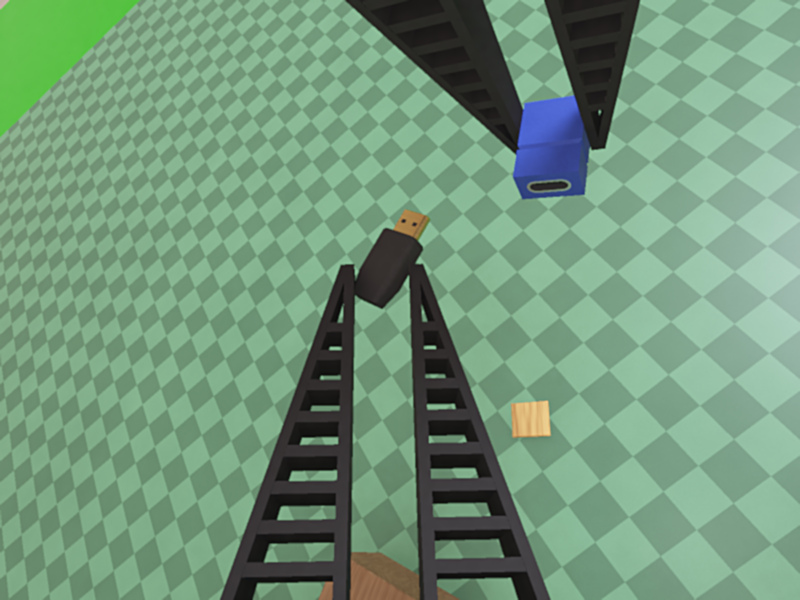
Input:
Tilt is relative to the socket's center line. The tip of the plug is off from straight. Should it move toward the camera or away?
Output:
away

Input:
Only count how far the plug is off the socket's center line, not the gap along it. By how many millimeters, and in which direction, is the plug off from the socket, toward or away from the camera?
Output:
8.6 mm away from the camera

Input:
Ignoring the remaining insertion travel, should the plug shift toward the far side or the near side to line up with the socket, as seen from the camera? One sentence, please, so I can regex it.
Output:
It should shift toward the near side.

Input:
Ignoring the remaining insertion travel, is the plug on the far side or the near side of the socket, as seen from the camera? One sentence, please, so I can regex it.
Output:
It is on the far side.

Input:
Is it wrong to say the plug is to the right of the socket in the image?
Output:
Yes

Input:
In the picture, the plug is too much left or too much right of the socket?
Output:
Too much left

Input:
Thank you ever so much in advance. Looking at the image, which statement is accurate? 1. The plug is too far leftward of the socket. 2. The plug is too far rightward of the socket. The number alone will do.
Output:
1

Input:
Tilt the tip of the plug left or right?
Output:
Left

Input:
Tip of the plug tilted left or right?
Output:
Right

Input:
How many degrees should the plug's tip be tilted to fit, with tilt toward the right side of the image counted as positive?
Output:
-18°
